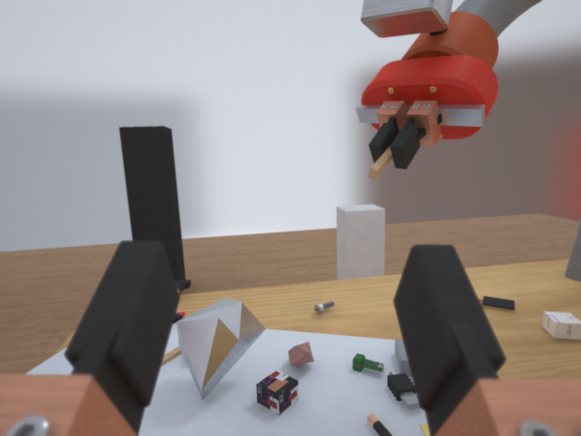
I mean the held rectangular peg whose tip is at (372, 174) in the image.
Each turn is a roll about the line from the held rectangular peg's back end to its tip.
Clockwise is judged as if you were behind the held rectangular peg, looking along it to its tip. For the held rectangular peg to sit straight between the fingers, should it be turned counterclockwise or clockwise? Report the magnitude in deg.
clockwise, 23°
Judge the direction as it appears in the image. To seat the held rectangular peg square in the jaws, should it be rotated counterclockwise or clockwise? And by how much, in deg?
counterclockwise, 23°
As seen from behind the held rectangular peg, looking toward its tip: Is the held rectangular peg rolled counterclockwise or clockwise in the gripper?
counterclockwise
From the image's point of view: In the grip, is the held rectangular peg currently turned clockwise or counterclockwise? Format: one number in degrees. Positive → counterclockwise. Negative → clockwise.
-23
